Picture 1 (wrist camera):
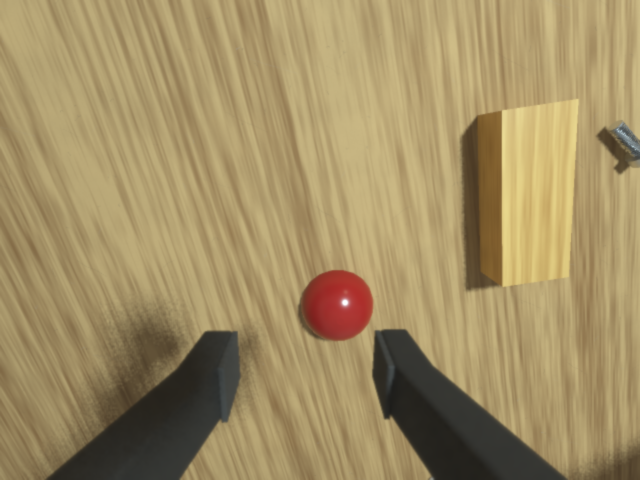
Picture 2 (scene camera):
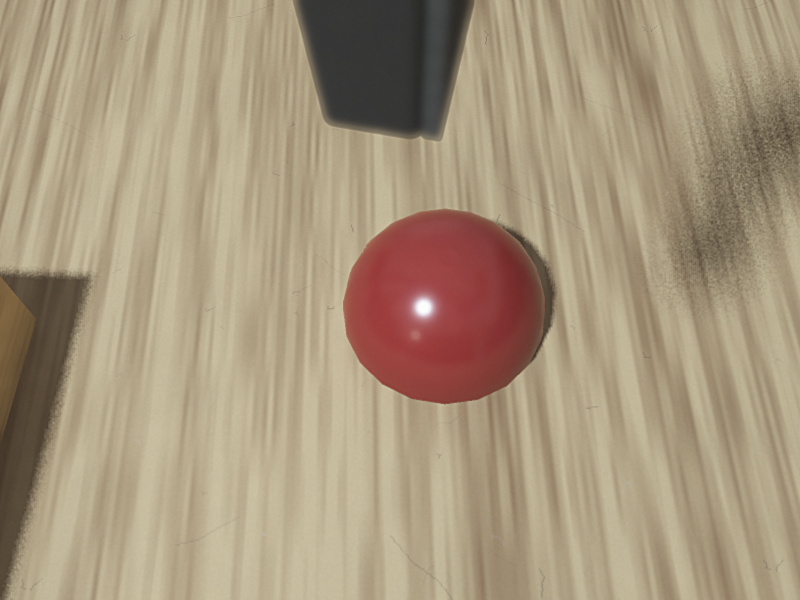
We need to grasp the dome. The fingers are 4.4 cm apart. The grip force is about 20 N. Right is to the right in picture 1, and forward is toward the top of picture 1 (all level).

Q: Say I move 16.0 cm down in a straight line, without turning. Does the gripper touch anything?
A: No.
